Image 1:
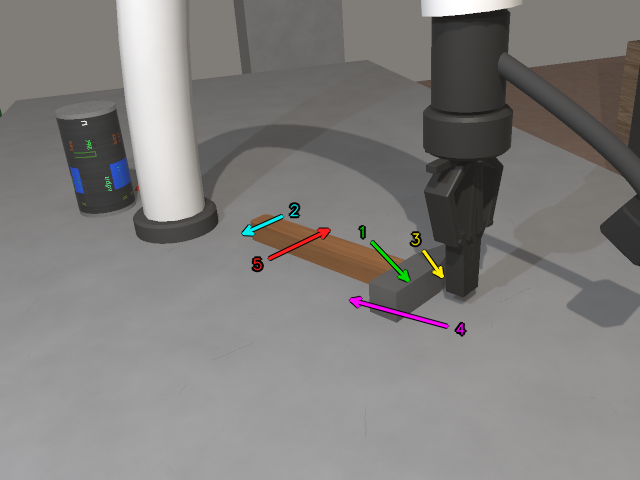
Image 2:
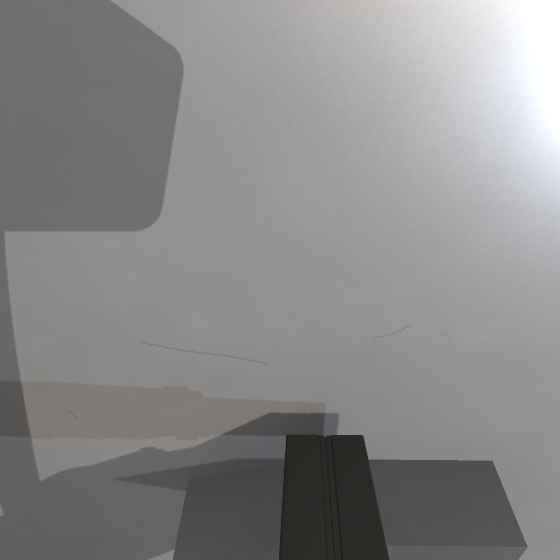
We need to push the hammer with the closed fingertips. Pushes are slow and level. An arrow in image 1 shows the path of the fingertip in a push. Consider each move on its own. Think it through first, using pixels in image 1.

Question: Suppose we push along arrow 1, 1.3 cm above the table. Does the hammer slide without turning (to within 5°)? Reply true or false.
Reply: Center of mass: (403, 277)
Path: (372, 242) to (407, 279)
Looking along the push, its line passes 0.1 cm left of the center of mass.
The fingertip meets that side 61° from head-on, so it slides along it, and the force ends up right of the center of mass.
That turns it counterclockwise.
Answer: false

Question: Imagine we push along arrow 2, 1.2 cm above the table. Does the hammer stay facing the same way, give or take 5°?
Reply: Center of mass: (403, 277)
Path: (281, 216) to (243, 233)
Looking along the push, its line passes 18.6 cm right of the center of mass.
Pushing on the right turns it counterclockwise.
Answer: No
